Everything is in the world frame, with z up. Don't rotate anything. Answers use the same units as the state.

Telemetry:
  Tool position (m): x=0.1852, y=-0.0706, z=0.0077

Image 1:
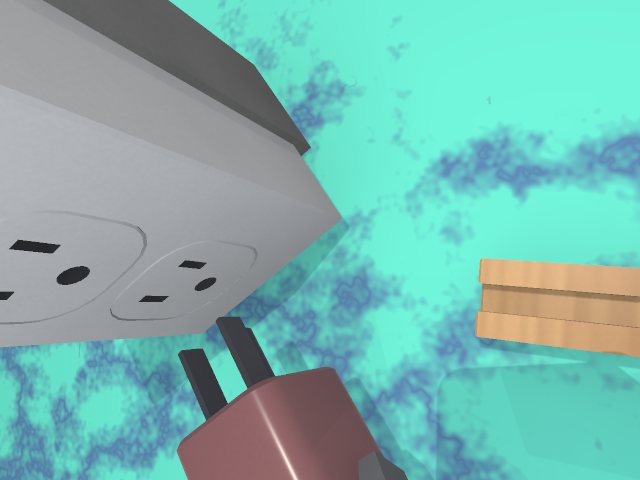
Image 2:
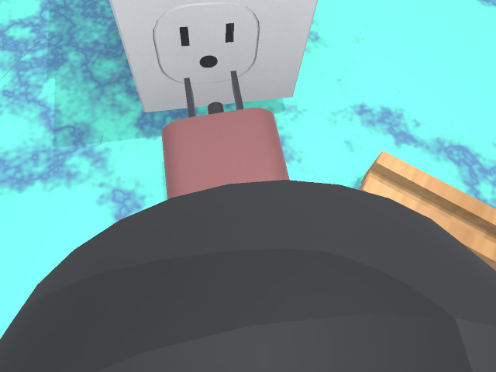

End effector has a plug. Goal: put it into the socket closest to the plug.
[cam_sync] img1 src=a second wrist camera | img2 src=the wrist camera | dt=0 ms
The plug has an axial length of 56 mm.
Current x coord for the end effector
0.1852 m
